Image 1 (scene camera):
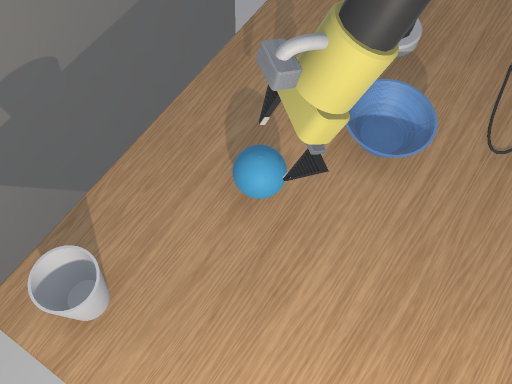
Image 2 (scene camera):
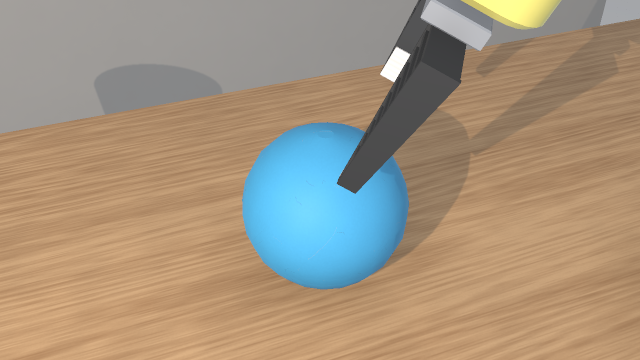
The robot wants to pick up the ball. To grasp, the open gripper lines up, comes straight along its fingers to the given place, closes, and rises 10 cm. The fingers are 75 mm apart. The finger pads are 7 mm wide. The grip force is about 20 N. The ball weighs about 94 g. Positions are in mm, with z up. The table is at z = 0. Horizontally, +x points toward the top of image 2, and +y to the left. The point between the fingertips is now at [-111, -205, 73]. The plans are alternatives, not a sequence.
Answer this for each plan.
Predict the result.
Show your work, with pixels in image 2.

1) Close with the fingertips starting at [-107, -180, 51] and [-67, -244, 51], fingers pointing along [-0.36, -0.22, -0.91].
Open fingertips: [304, 165] and [450, 115]
Their height above the table: 51 mm
Way in: a finger hits the ball at [297, 132].
Answer: A finger hits the ball on the way in.

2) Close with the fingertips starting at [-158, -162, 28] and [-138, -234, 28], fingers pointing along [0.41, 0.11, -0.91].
Open fingertips: [250, 302] and [447, 263]
Their height above the table: 28 mm
Way in: clear.
Between the pads: nothing. They close 4 mm to the side of it.
Answer: The fingers miss it, and close on air.

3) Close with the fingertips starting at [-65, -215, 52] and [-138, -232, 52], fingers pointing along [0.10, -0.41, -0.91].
Open fingertips: [384, 112] and [449, 213]
Their height above the table: 52 mm
Way in: clear.
Between the pads: nothing. They close 3 mm to the side of it.
Answer: The fingers miss it, and close on air.

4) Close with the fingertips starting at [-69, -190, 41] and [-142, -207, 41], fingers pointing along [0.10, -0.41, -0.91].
Open fingertips: [327, 138] and [377, 244]
Their height above the table: 41 mm
Way in: clear.
The fingers overlap it by 30 mm from their tips.
Width at the pads: 62 mm
Once gripped, the pads press on it about 15° from head-on.
Weight: about 94 g
Center of mass: [325, 205]
The pads can hold that.
Answer: It's held firmly, and lifts cleanly.
